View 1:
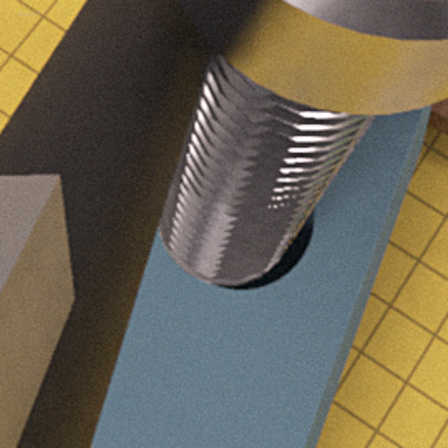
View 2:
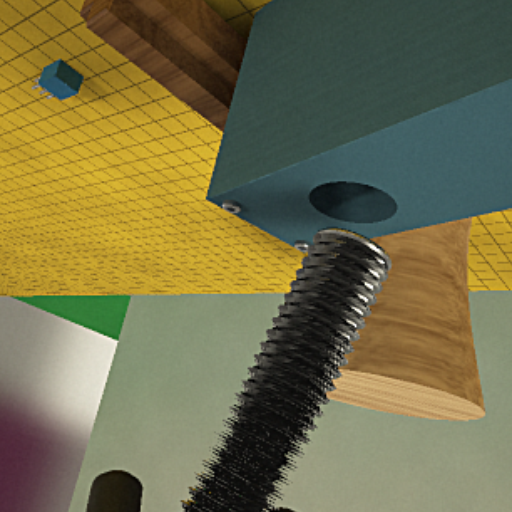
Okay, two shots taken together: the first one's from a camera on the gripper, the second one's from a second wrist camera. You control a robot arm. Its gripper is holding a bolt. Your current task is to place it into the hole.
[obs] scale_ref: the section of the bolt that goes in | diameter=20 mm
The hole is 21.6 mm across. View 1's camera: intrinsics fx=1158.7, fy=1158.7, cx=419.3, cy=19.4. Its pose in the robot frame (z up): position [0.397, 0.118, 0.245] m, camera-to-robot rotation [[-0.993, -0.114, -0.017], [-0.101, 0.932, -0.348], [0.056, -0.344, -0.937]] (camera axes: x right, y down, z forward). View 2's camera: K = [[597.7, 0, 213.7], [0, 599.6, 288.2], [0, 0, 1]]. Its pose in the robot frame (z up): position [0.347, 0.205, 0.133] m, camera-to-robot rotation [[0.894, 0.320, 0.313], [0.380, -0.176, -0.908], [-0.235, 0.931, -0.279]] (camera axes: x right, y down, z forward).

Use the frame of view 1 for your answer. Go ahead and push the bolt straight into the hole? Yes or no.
No. Tilt the bolt's tail end 12.6° to the left and 5.9° toward the bottom of the picture, pivoting on its leading end. Move the bolt 1.7 mm to the right and 2.1 mm toward the top of the picture. Then slide it straight in.
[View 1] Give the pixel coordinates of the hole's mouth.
x=244, y=219
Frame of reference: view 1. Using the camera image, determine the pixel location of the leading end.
x=225, y=218
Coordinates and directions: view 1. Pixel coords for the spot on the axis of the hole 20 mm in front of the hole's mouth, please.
x=232, y=193
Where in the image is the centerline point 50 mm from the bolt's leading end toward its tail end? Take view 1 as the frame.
x=284, y=88
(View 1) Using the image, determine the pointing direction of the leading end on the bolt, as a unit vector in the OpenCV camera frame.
[-0.27, 0.43, 0.86]
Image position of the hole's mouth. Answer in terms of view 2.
x=352, y=203
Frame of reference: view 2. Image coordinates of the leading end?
x=354, y=248
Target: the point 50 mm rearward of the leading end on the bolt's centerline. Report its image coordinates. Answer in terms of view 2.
x=260, y=441
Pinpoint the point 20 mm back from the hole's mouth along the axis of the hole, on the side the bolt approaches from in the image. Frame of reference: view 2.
x=337, y=279
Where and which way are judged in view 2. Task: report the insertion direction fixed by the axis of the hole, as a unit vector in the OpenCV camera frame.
[0.24, -0.93, 0.28]
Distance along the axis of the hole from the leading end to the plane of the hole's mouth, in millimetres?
12.1 mm
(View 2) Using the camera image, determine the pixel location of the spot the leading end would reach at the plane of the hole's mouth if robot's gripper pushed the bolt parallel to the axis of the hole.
x=362, y=203
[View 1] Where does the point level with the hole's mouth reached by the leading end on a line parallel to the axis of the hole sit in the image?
x=233, y=233
